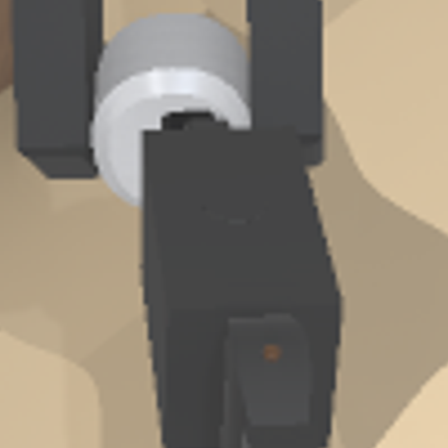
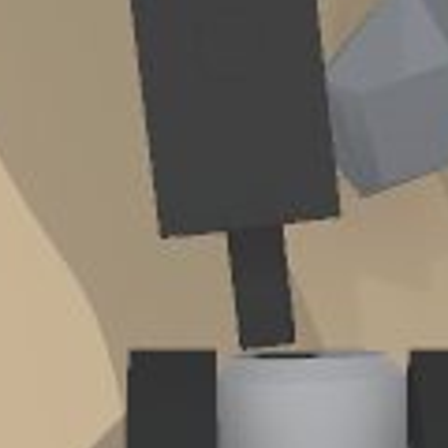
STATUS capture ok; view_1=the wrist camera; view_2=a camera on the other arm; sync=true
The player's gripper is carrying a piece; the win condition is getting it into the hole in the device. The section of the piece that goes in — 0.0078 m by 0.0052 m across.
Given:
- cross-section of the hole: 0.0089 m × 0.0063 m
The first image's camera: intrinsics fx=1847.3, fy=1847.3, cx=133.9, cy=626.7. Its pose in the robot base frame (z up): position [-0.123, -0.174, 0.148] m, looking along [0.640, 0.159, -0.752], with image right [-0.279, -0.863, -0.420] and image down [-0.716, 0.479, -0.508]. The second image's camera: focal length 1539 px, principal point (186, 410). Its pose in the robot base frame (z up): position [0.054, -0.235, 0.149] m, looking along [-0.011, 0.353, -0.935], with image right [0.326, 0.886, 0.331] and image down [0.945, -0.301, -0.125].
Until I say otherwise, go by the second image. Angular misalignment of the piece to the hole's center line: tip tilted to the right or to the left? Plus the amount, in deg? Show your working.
Tip at (268, 344)
20 mm back along its center line: (243, 136)
If it were straight, that would be at (263, 134)
The difference has a component of 19.6 px to the left
At about 10.52 px/mm, that's 19.6 / 10.52 = 1.9 mm
Its back end leans asin(1.9 / 20) = 5° that way, so its tip points to the right
Final answer: 5° right

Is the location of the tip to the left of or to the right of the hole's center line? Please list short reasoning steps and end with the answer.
Tip at (268, 344), hole at (287, 355)
Gap along the axis ≈ 1.1 mm
Pushed straight in, it lands at (269, 355)
Its miss has a component of 18.3 px to the left
Scale that way ≈ 10.38 px/mm
Offset = 18.3 / 10.38 = 1.8 mm
Final answer: left
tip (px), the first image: (205, 148)
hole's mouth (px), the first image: (190, 145)
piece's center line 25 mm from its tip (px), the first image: (228, 266)
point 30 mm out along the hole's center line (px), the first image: (189, 291)
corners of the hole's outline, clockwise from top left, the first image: (158, 113), (214, 107), (221, 177), (167, 182)
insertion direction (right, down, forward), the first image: [0.03, -0.69, 0.72]
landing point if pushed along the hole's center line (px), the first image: (205, 144)
